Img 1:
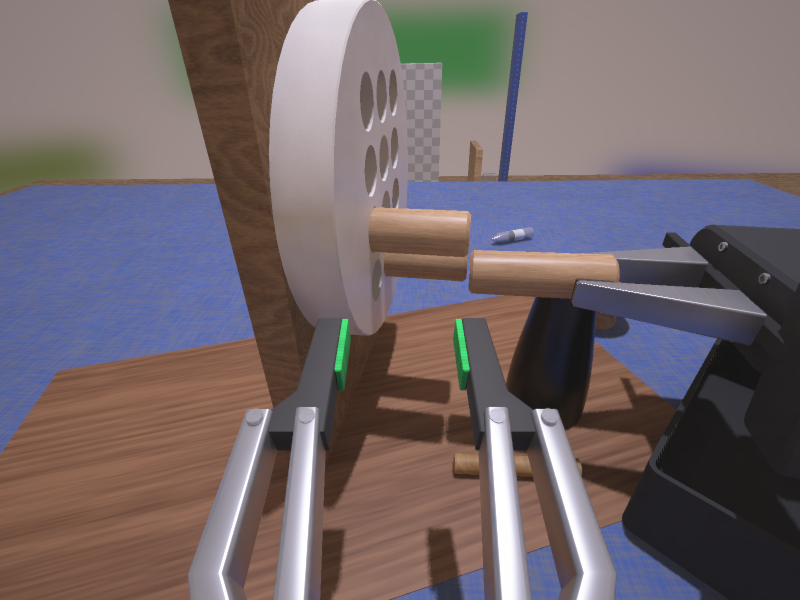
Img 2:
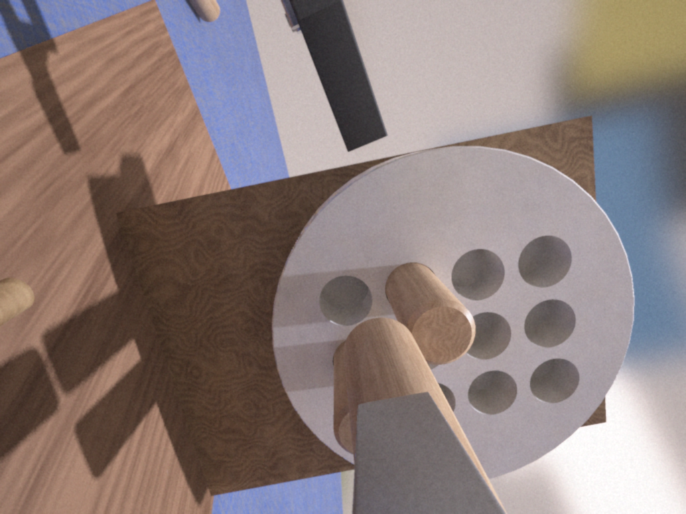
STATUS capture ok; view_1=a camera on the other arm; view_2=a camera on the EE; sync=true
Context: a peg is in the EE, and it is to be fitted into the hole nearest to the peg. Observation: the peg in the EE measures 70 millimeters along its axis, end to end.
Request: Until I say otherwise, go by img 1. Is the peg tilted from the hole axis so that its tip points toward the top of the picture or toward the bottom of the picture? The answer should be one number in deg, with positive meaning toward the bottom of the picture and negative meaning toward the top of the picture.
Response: 1

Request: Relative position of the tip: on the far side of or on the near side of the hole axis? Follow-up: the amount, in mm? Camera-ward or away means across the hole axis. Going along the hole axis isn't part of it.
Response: near side, 4 mm

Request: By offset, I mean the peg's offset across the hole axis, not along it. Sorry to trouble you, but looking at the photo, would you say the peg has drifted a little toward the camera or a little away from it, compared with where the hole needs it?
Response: toward

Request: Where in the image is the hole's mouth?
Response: (377, 280)

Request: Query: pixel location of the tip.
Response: (469, 271)

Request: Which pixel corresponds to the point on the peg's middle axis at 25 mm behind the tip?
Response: (518, 273)

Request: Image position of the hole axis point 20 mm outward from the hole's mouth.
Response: (412, 282)

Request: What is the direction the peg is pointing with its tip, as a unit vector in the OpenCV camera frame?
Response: [-0.98, -0.06, 0.17]

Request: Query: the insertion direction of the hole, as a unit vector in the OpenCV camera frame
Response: [-0.98, -0.08, 0.16]

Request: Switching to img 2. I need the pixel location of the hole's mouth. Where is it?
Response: (345, 301)

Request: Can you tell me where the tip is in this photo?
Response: (378, 349)

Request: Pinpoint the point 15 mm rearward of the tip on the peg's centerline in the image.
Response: (386, 373)

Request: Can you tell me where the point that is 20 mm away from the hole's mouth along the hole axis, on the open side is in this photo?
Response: (347, 318)

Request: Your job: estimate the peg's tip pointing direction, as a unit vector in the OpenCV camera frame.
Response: [-0.05, -0.22, 0.97]

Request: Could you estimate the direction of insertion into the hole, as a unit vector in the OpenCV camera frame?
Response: [-0.02, -0.23, 0.97]

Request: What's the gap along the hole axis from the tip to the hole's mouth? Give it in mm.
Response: 51 mm

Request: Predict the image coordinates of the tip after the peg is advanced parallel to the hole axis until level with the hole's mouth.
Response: (366, 297)

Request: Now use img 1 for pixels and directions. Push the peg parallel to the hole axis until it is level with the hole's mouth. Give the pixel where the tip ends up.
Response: (376, 265)
